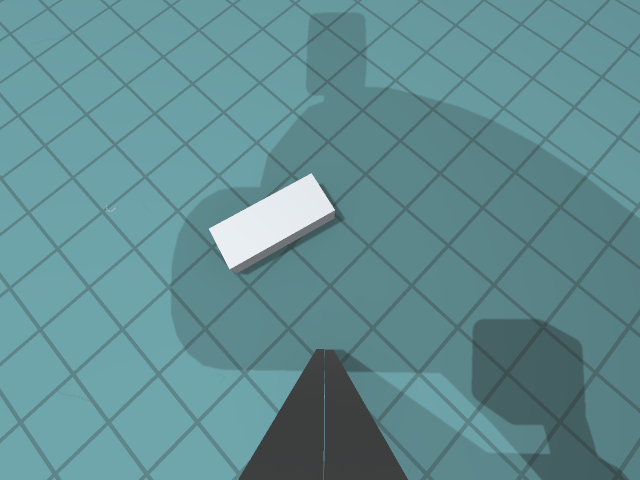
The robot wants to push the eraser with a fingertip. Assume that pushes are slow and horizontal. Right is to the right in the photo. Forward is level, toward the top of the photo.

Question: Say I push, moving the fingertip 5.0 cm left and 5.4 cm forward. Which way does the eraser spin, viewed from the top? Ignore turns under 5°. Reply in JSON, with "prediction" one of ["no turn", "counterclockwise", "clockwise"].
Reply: {"prediction": "clockwise"}

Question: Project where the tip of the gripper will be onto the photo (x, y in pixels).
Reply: [218, 236]
